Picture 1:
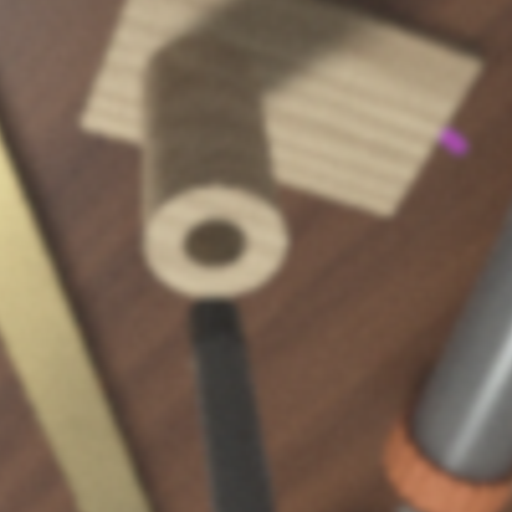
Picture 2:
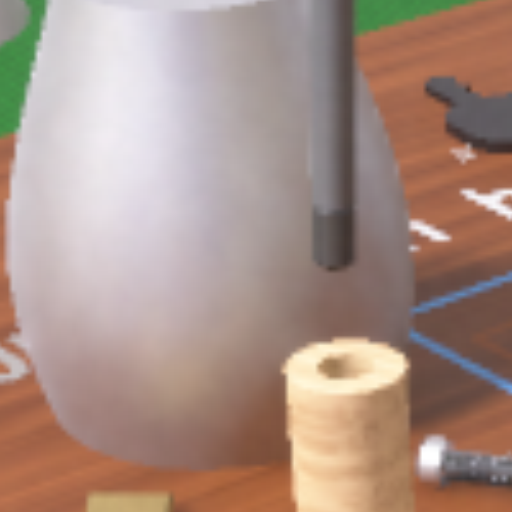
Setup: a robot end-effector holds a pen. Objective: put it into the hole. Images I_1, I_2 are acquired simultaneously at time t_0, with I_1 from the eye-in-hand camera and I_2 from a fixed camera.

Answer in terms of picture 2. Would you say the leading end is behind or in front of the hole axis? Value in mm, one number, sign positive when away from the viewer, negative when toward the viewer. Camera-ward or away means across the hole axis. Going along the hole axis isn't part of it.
2.2
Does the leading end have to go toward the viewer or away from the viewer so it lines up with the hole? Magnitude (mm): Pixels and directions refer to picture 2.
2.2 mm toward
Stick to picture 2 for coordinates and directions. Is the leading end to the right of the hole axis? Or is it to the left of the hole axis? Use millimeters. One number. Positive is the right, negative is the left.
-0.7
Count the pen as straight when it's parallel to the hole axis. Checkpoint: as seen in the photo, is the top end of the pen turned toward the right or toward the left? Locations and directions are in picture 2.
right
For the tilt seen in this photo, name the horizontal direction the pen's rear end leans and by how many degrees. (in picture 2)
Right, 3°
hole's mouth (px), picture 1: [215, 243]
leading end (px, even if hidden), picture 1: [213, 311]
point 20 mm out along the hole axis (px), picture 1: [224, 334]
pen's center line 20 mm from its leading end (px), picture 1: [228, 407]
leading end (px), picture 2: [334, 265]
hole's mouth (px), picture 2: [345, 366]
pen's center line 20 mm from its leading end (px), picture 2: [333, 147]
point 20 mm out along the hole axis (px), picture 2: [337, 256]
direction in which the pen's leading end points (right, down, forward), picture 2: [-0.07, 0.88, 0.48]
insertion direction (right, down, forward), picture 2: [-0.02, 0.83, 0.55]
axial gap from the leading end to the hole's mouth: 17.5 mm
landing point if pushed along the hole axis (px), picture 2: [340, 361]
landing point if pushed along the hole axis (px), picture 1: [206, 233]
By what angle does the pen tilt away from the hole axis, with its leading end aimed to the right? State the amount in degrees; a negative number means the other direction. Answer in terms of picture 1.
-2
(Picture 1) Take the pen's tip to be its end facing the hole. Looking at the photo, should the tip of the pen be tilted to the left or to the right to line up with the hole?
To the right.
